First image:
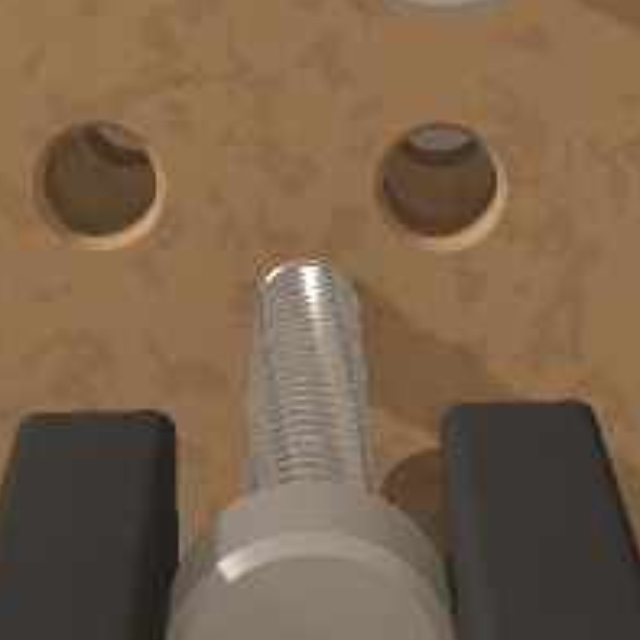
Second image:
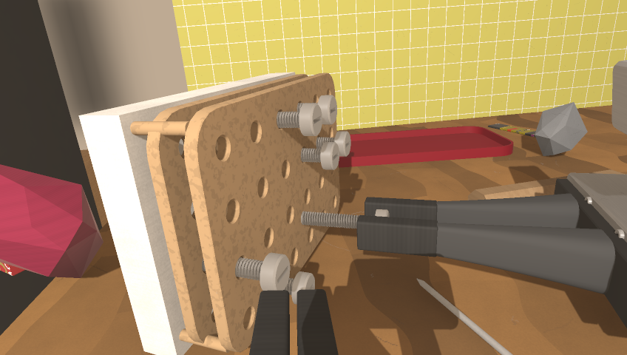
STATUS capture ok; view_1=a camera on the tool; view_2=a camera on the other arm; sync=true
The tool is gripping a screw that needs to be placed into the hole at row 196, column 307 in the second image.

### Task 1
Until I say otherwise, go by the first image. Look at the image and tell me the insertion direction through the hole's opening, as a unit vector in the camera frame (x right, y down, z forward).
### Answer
[0.02, -0.14, 0.99]

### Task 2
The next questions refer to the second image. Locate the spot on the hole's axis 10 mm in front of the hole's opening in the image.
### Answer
(323, 197)

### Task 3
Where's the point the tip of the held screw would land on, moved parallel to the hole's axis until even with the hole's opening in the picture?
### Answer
(302, 217)

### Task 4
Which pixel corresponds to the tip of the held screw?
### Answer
(302, 217)

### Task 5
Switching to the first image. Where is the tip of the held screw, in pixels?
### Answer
(306, 307)

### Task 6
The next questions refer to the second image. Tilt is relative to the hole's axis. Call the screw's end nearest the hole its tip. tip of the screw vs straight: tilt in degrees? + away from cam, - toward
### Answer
-3°

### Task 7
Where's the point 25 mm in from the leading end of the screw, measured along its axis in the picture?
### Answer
(346, 221)

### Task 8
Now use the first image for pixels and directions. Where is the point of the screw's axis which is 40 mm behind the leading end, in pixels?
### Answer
(310, 597)

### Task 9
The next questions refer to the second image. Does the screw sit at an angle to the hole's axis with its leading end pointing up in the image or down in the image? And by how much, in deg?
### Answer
down, 1°

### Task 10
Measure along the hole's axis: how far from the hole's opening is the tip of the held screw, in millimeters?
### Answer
0 mm

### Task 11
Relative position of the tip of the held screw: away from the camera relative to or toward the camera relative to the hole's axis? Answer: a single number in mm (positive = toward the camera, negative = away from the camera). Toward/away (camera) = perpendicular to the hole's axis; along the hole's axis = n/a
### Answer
5

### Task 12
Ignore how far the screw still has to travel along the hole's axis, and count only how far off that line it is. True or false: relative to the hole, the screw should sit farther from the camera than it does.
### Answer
True

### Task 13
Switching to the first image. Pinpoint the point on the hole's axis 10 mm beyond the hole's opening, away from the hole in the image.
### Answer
(442, 236)

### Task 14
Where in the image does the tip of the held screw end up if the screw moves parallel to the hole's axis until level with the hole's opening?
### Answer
(307, 305)

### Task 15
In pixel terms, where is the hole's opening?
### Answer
(440, 187)

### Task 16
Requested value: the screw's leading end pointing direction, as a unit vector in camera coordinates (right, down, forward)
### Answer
[-0.04, -0.14, 0.99]

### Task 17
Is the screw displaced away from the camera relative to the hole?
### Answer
Yes

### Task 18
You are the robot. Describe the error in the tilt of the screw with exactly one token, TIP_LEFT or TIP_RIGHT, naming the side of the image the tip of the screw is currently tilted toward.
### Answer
TIP_LEFT

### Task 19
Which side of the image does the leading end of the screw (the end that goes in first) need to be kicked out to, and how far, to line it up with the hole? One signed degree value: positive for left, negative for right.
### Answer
-4°
